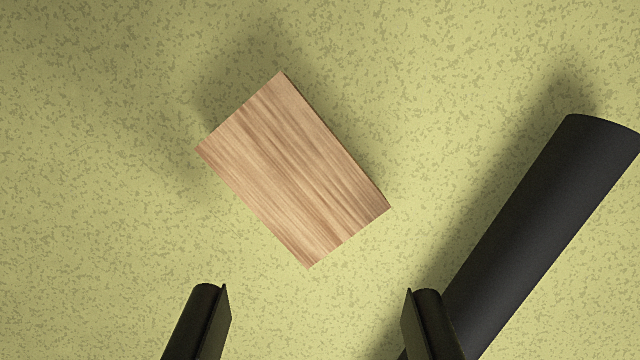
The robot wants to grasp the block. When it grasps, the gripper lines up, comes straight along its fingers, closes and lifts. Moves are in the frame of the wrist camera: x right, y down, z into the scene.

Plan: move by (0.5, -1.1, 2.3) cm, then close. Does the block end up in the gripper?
No

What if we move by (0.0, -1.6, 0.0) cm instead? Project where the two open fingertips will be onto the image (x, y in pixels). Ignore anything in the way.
(229, 258) and (403, 262)

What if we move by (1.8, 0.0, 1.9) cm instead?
(285, 283) and (433, 286)

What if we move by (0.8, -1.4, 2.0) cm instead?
(262, 251) and (409, 254)

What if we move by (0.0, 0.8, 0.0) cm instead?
(229, 322) and (403, 326)

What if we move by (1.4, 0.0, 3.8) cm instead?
(281, 269) and (409, 272)

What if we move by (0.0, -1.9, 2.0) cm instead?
(243, 237) and (390, 240)
